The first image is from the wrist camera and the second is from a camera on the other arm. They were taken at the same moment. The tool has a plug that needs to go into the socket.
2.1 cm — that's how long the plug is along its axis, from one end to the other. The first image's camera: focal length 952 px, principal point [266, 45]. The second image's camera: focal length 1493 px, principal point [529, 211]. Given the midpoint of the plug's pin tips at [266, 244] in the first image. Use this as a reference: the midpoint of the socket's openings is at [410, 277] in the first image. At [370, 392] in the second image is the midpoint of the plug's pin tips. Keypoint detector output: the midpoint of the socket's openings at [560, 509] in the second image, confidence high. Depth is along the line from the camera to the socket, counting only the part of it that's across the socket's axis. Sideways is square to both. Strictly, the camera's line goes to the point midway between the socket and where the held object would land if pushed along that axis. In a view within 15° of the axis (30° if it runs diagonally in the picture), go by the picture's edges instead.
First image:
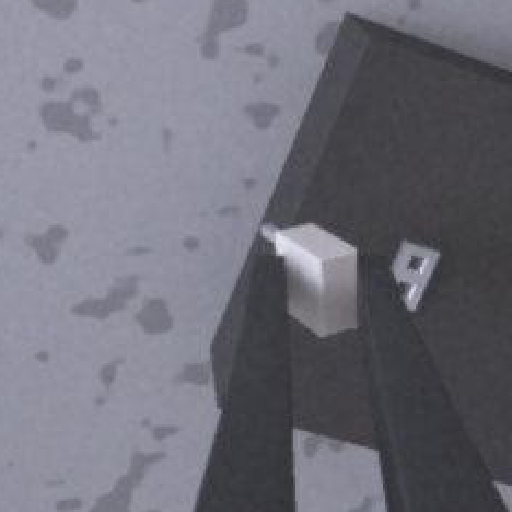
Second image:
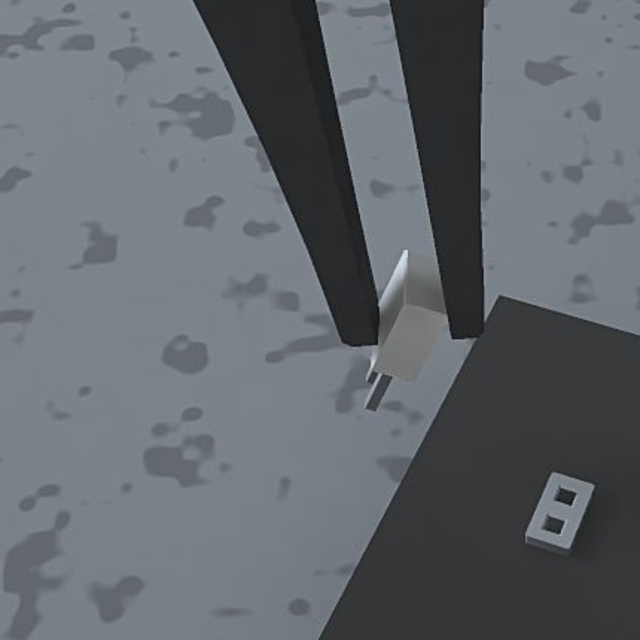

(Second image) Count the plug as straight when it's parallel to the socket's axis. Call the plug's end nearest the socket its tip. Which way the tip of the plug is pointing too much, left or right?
It points too much to the left.

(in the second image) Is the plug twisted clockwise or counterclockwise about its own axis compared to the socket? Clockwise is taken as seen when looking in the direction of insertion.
counterclockwise

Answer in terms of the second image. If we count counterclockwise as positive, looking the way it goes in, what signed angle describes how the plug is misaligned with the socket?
21°

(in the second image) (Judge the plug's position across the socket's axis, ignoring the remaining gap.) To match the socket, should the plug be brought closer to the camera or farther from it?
Closer

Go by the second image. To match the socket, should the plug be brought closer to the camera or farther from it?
Closer

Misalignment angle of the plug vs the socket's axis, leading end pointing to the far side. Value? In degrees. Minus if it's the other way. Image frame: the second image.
-6

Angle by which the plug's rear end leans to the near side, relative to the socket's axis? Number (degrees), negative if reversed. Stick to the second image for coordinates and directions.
-6
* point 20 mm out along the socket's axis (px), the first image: [446, 340]
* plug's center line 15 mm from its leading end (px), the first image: [315, 277]
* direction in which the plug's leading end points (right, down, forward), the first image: [-0.47, -0.13, 0.87]
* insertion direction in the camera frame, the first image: [-0.12, -0.24, 0.96]
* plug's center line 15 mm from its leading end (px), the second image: [409, 316]
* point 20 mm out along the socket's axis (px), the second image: [569, 415]
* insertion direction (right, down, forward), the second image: [-0.05, 0.73, 0.68]
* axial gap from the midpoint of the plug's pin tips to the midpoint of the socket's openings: 9.6 mm
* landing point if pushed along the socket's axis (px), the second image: [372, 437]
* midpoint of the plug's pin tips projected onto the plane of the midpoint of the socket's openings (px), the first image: [258, 218]

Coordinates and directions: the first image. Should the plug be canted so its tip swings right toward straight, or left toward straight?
Right
